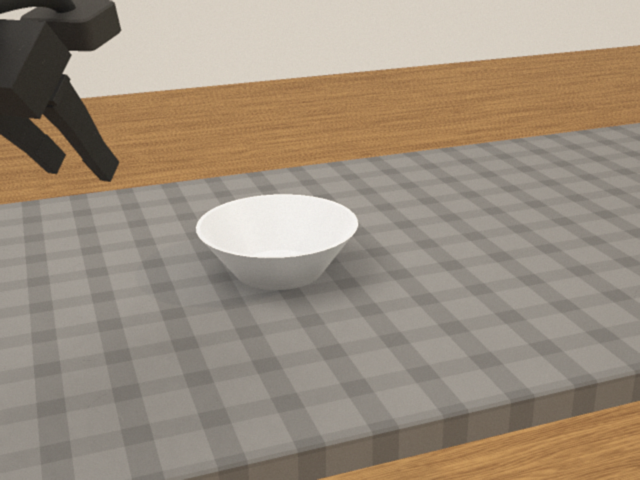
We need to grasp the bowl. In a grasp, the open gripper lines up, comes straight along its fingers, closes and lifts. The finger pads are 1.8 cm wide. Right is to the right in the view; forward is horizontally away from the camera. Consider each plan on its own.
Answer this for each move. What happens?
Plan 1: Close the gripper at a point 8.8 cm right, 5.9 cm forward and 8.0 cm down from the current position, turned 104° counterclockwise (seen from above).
The fingers miss it, and close on air.
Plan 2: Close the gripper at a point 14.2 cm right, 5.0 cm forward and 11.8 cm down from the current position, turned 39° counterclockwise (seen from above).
A finger hits the bowl on the way in.
